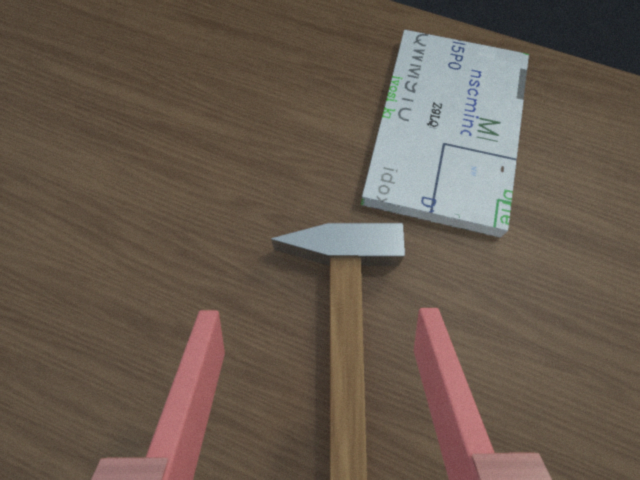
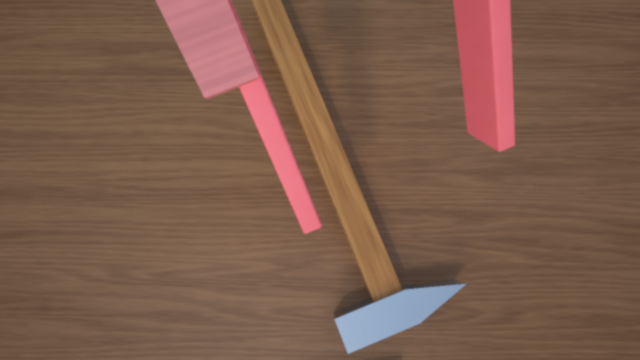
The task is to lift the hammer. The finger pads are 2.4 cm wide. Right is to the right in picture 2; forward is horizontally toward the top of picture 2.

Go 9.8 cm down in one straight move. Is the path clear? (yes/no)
no
